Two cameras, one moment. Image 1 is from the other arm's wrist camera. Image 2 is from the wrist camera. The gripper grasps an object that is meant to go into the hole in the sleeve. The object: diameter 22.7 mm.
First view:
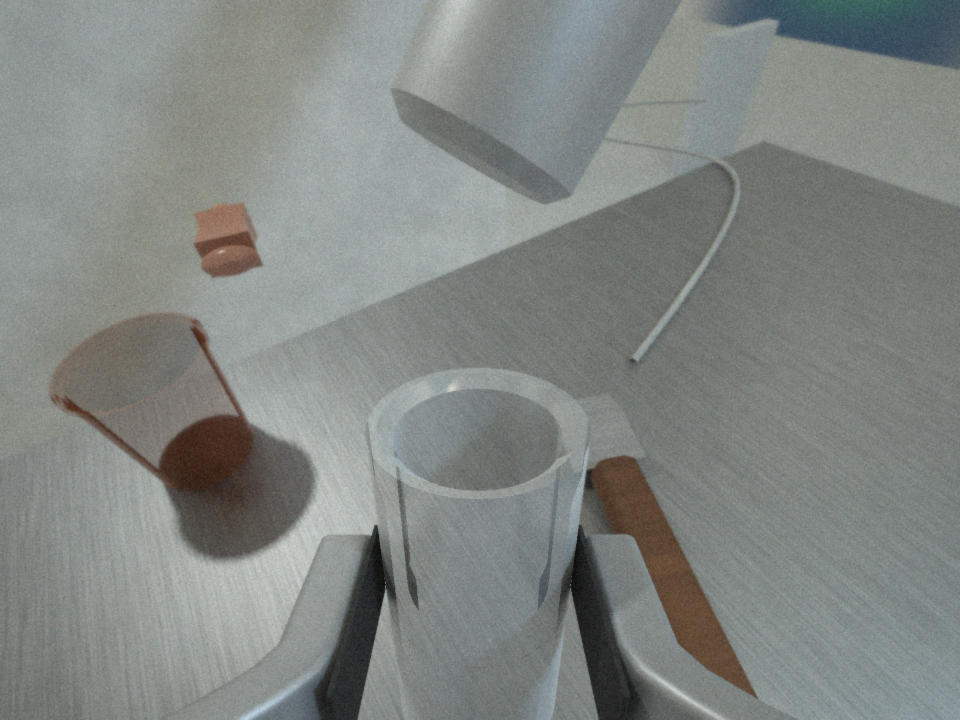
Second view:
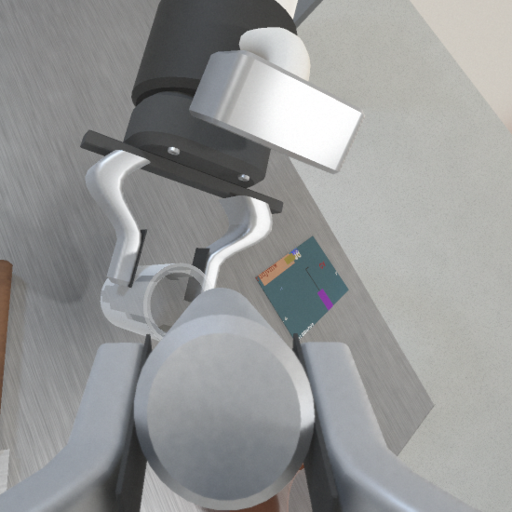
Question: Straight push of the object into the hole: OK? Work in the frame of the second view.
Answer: No. Swing the object's back end 6° toward the top of the picture and 29° further from the camera, pivoting on its leading end. Move the object 5 mm toward the top of the picture. Then slide it straight in.
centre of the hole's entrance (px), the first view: (478, 419)
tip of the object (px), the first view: (475, 163)
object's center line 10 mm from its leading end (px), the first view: (518, 75)
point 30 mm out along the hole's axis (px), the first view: (478, 185)
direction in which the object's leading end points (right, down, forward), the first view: [-0.47, 0.84, 0.28]
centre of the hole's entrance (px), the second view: (180, 303)
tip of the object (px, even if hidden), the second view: (221, 325)
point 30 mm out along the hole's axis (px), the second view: (220, 308)
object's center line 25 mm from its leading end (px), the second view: (221, 337)
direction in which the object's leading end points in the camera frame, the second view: [0.06, 0.20, 0.98]
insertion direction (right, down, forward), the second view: [-0.44, 0.20, 0.88]
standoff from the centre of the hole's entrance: 32 mm
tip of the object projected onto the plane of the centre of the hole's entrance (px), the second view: (178, 317)
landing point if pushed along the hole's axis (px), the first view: (475, 400)
